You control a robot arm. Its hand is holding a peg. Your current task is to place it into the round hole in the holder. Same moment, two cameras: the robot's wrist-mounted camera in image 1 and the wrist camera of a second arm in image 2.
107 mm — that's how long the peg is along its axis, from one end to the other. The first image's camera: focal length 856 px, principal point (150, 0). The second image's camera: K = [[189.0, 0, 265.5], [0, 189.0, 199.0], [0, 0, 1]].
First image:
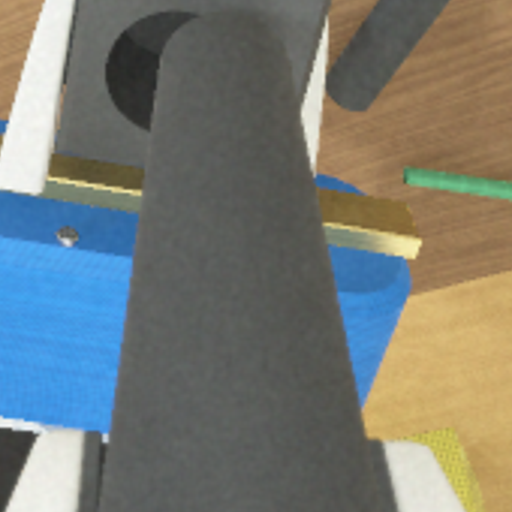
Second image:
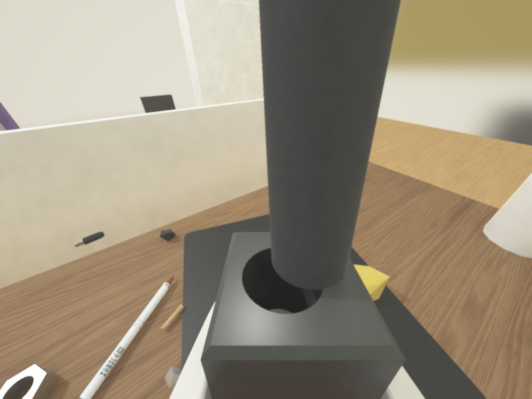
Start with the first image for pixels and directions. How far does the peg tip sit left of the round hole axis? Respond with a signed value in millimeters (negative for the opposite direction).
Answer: -9.2
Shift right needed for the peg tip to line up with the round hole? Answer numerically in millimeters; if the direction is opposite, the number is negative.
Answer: -9.2
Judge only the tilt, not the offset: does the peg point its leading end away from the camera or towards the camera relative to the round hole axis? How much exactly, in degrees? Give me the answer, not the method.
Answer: Away, 0.4°
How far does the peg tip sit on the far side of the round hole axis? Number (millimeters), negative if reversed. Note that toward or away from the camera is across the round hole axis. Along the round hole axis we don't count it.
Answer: -1.2
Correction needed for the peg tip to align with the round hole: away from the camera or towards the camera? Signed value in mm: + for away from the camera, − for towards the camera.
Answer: +1.2
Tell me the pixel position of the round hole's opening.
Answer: (174, 75)
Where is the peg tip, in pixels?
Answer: (224, 68)
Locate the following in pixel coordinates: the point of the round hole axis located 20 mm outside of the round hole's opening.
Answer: (175, 129)
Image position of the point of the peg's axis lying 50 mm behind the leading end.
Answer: (230, 236)
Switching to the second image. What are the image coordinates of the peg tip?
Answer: (307, 261)
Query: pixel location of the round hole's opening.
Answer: (282, 274)
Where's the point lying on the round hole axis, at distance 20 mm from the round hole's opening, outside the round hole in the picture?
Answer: (285, 220)
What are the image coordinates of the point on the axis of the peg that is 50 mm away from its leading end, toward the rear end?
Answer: (319, 84)
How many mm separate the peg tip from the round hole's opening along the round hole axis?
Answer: 1.4 mm
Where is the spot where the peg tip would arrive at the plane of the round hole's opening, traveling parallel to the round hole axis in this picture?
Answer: (307, 265)
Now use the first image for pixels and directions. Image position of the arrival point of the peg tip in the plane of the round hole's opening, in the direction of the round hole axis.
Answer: (224, 65)
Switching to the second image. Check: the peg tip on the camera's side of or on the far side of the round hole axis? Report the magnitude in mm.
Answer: Far side, 5.4 mm
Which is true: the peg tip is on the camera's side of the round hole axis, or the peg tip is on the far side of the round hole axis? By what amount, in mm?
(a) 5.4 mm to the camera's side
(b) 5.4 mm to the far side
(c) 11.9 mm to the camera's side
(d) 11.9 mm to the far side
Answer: b
